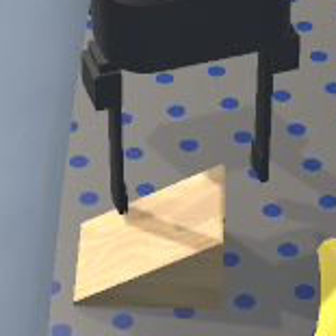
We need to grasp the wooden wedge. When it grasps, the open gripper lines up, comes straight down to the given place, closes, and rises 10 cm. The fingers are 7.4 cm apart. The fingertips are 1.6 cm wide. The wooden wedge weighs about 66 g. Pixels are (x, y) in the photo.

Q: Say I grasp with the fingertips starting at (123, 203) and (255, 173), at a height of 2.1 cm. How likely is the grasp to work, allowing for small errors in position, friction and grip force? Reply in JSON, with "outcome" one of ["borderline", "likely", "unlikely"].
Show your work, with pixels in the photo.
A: Way in: clear.
The fingers overlap it by 1.4 cm from their tips.
They meet a corner or a slope.
That's too steep for friction to hold.
Answer: {"outcome": "unlikely"}
